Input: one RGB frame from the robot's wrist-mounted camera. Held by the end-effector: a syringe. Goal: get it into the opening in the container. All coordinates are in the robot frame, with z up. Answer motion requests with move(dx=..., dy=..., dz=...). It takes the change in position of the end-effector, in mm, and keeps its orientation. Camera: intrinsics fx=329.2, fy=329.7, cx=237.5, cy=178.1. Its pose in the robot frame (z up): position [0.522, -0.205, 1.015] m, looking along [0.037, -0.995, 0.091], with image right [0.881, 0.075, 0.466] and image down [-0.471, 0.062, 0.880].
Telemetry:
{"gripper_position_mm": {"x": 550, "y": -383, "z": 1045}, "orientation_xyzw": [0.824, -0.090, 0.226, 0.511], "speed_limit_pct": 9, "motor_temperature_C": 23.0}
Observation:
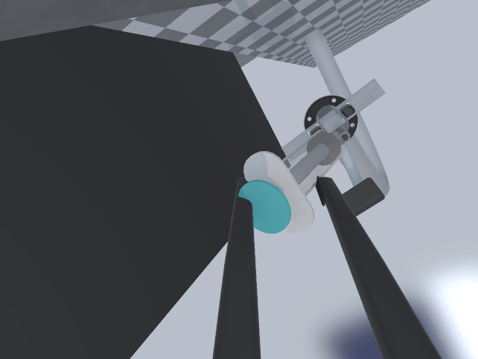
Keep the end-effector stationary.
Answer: move(dx=0, dy=0, dz=0)

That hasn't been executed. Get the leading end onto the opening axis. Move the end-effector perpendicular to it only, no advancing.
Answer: move(dx=4, dy=-1, dz=5)
